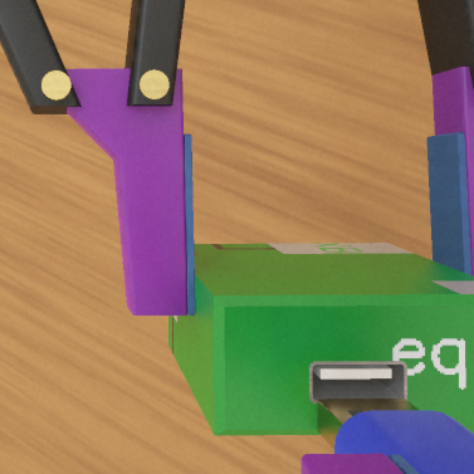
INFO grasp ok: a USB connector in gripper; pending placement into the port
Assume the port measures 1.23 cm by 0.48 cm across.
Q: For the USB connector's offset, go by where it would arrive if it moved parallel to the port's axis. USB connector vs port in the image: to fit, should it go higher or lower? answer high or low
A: high
